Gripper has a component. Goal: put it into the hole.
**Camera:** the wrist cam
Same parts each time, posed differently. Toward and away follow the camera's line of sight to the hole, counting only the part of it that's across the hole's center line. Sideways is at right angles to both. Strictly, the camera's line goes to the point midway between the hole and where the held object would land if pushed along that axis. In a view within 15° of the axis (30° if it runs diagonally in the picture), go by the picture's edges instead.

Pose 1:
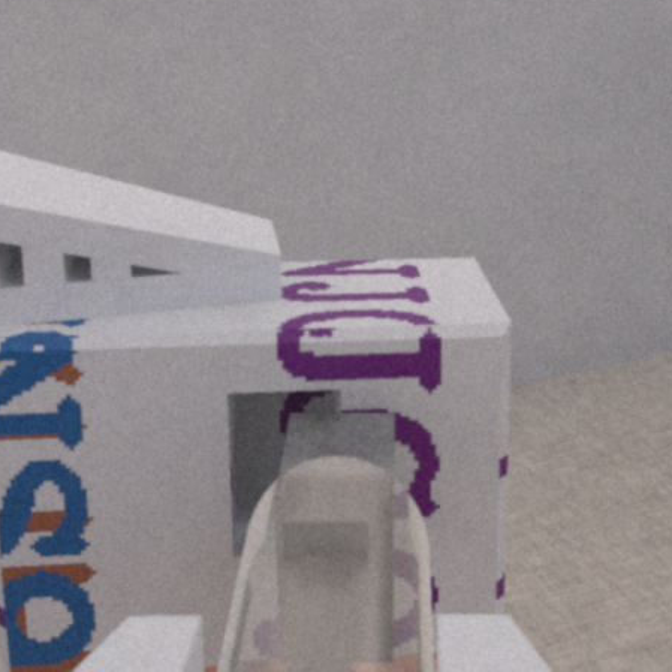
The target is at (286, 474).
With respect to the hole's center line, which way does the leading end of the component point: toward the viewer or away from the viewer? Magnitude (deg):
4° toward
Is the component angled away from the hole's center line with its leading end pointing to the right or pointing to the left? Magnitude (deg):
6° right
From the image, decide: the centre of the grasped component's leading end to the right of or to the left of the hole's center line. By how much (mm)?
4.6 mm right
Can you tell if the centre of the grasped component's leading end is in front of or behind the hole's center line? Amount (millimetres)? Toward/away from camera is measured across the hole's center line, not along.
0.3 mm behind
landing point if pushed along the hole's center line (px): (342, 473)
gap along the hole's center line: 2.4 mm

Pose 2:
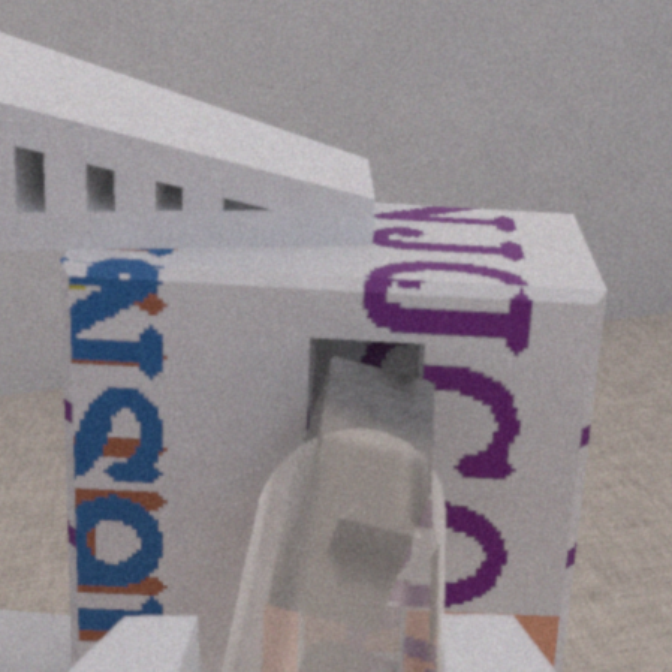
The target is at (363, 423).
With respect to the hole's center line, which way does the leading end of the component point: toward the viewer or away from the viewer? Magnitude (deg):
9° toward
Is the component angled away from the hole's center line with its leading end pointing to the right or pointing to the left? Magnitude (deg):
2° right
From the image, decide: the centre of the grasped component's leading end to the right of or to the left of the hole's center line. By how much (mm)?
0.2 mm left
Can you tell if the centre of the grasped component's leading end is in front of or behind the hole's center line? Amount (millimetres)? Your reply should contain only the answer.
0.2 mm behind
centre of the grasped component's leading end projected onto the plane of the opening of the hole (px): (360, 425)
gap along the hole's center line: 1.5 mm

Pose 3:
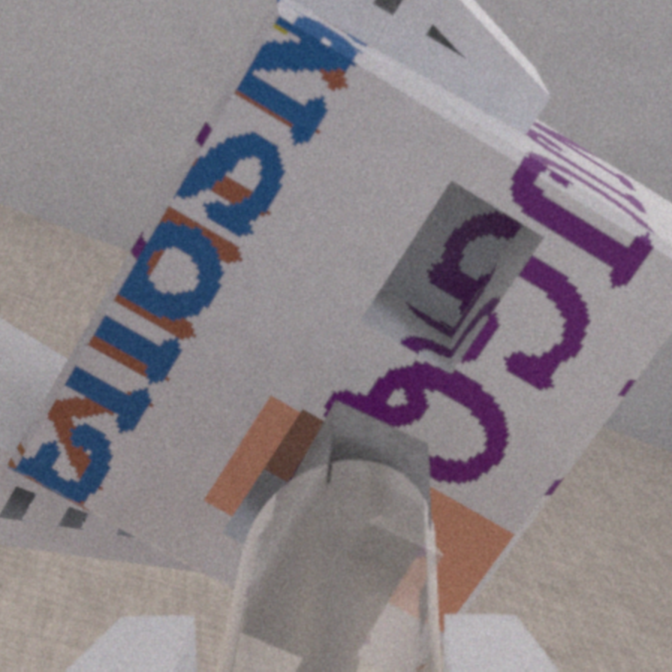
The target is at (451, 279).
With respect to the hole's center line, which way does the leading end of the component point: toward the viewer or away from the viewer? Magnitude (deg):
1° toward
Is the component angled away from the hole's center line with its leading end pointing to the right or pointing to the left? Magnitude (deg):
3° left
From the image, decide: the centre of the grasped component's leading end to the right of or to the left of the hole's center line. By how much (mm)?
6.6 mm left
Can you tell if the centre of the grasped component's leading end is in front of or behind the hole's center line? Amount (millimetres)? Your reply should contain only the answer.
15.7 mm behind
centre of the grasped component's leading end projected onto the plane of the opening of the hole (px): (353, 437)
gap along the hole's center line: 8.8 mm

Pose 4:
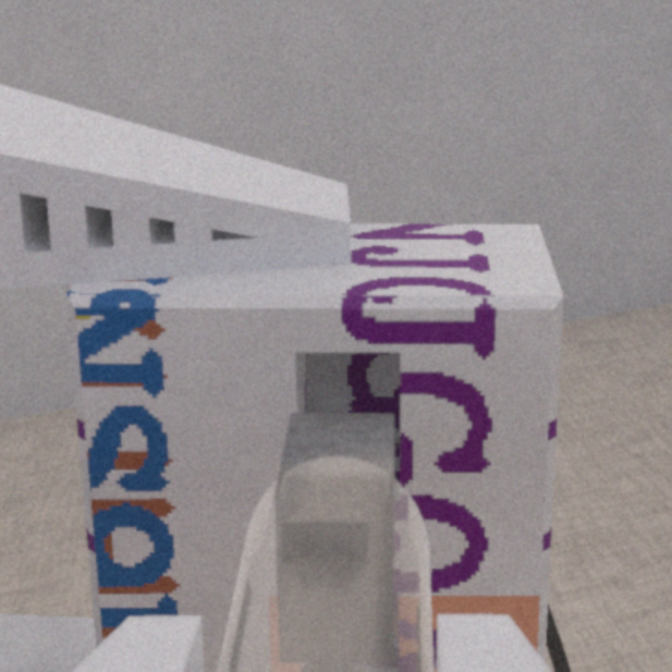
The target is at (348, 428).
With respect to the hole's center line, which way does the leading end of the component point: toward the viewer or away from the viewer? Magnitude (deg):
0°
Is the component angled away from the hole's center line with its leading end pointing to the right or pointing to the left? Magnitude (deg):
0°
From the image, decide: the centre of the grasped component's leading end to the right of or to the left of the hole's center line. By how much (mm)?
0.0 mm
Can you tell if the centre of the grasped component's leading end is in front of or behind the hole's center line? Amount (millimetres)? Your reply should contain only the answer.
0.0 mm
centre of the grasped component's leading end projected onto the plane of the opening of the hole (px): (348, 428)
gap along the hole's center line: 10.2 mm

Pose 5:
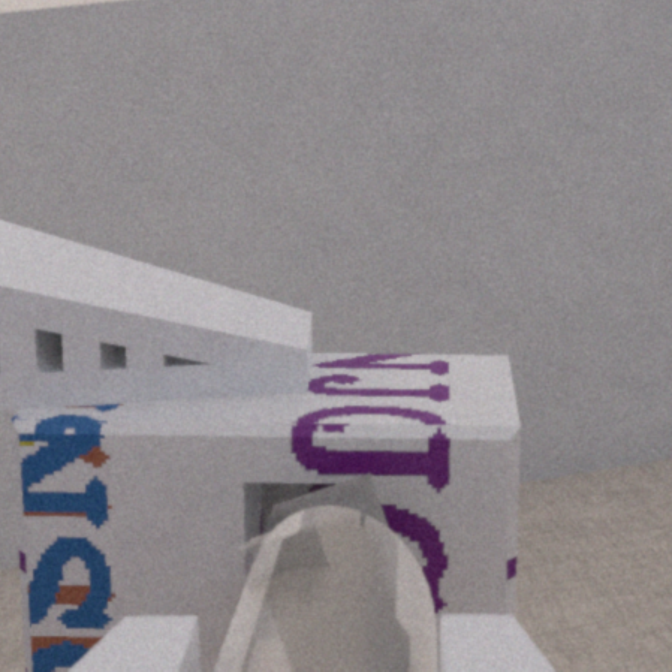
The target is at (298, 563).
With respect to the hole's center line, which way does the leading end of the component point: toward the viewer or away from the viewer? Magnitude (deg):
6° away
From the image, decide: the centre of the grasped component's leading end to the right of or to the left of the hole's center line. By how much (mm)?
4.2 mm right
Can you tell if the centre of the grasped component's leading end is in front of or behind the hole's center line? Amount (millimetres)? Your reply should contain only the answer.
2.8 mm in front
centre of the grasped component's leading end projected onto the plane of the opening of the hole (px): (352, 542)
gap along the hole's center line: 4.0 mm

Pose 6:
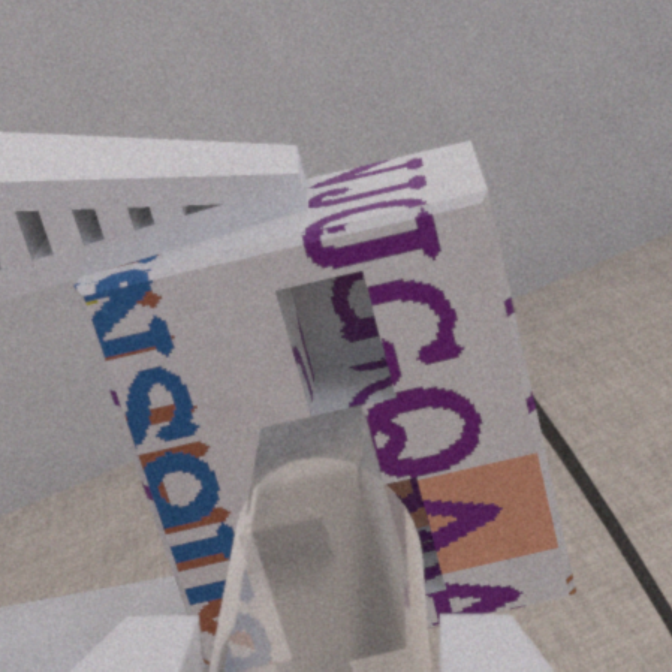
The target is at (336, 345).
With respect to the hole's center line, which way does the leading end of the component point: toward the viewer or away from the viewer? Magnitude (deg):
0°
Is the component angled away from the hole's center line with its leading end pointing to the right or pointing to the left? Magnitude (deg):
0°
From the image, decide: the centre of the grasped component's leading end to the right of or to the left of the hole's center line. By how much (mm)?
0.2 mm right
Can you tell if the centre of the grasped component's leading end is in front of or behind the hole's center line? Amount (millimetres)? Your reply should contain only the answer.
0.1 mm in front
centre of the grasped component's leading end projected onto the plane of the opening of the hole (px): (338, 344)
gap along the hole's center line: 28.9 mm

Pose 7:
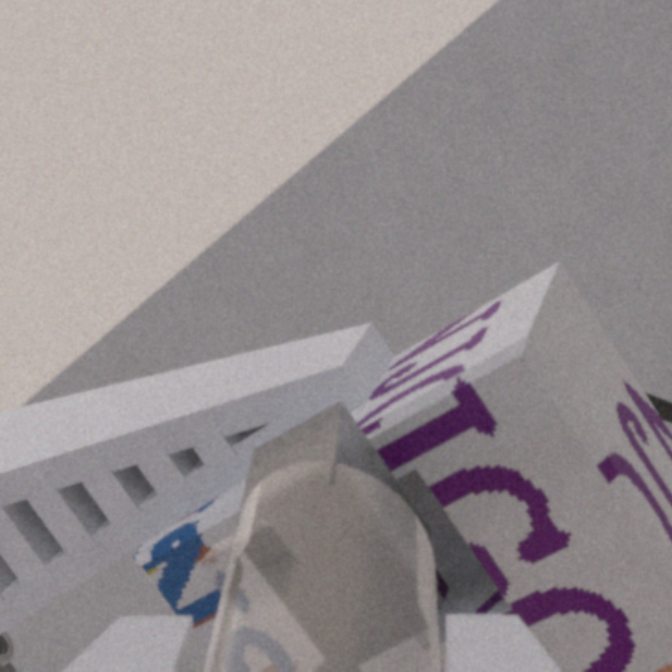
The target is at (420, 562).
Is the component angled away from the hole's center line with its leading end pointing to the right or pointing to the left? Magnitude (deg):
14° left
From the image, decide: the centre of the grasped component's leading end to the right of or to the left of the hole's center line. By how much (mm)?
8.5 mm left
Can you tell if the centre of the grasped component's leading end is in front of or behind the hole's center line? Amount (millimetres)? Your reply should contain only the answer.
4.8 mm in front
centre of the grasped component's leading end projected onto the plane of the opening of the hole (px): (354, 469)
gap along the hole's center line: 3.0 mm

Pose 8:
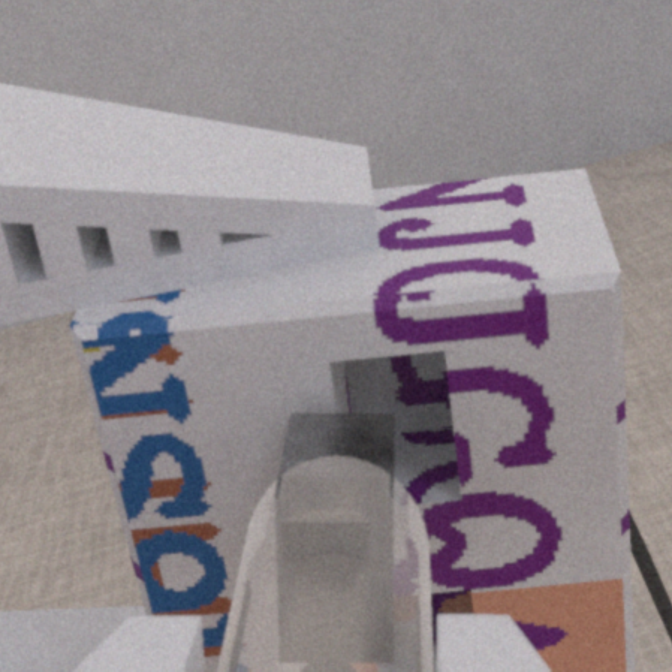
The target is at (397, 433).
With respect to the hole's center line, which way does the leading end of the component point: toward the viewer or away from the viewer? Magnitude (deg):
8° away
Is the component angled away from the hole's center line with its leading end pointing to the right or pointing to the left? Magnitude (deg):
0°
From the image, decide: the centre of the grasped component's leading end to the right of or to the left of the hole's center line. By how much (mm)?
4.2 mm left
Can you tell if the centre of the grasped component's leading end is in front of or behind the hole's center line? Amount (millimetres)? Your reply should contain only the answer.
4.2 mm behind
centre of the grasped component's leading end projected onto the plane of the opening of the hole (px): (344, 474)
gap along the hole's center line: 1.6 mm
